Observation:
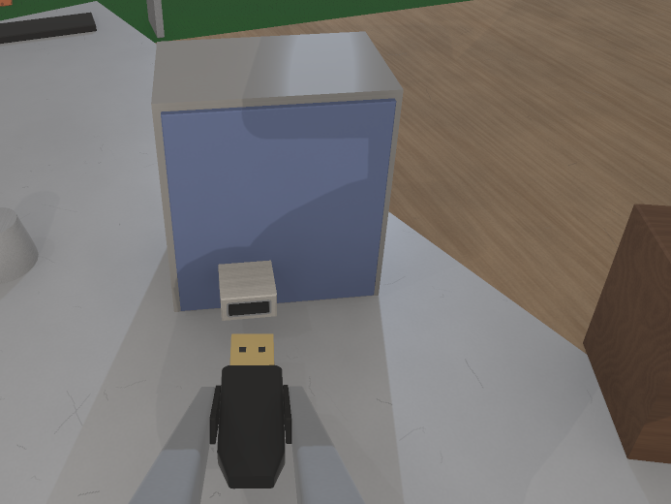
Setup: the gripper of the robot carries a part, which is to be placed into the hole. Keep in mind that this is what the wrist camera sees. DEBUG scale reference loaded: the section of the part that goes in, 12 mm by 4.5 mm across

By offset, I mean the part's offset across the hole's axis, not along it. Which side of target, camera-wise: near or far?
Far.
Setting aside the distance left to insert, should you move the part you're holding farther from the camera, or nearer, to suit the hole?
Nearer
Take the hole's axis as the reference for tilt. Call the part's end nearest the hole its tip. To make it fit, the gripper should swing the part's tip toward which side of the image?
Left
